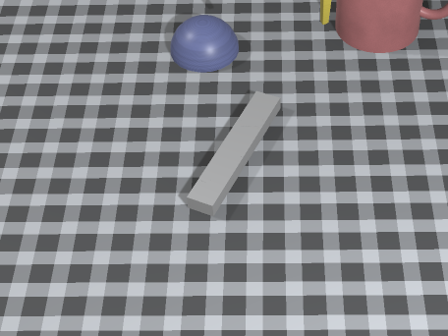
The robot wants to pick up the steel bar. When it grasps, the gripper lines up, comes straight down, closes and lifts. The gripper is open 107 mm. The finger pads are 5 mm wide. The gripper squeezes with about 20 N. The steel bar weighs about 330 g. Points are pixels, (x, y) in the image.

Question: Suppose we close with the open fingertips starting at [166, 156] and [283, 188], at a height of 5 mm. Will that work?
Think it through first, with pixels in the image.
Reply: Way in: clear.
The fingers overlap it by 8 mm from their tips.
Width at the pads: 23 mm
Once gripped, the pads press on it head-on.
Weight: about 330 g
Center of mass: [236, 150], 26 mm horizontally from the middle of where it's gripped
The pads can hold that.
Answer: Yes.
